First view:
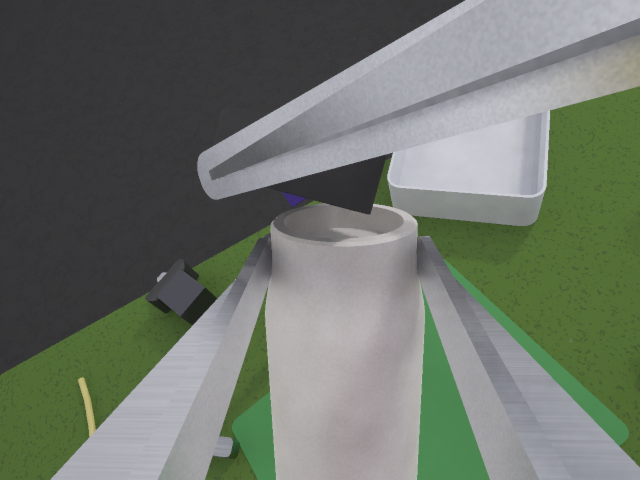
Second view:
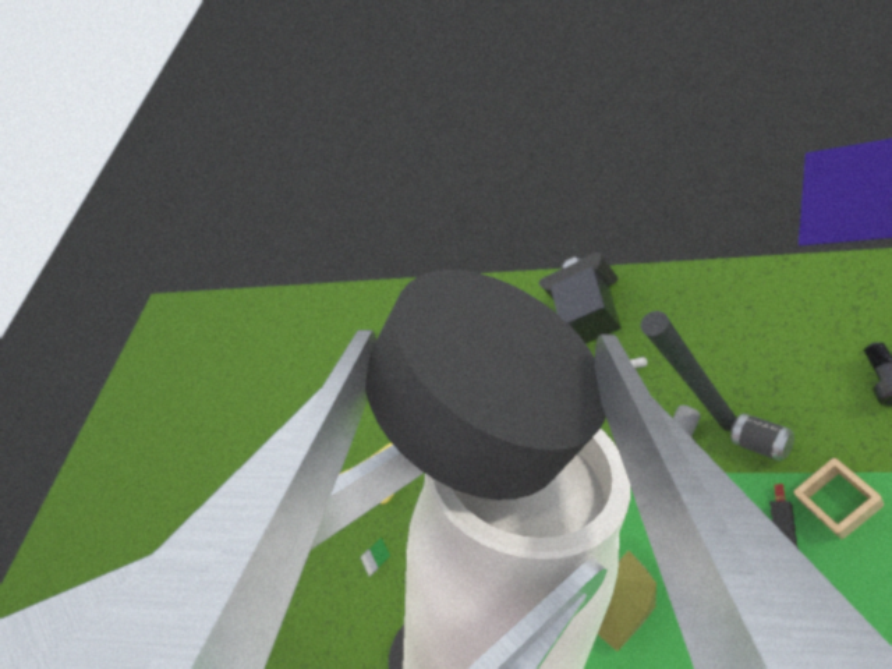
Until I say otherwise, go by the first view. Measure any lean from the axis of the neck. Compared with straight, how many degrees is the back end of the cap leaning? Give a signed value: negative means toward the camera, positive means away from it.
+13°

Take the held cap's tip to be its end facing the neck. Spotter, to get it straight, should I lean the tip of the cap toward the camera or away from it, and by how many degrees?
Away from the camera, 13°

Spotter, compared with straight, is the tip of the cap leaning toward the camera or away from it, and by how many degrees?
Toward the camera, 13°

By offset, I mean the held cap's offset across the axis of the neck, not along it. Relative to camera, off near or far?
Near

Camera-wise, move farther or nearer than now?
Farther

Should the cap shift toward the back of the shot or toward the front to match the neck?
Toward the back

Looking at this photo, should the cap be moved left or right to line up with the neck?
It should be moved right.

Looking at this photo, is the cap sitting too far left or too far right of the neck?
It's sitting too far left.

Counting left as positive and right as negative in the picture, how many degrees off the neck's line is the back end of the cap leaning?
-17°

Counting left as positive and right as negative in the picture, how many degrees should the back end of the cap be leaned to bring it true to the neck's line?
17°

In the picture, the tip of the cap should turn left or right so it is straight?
right
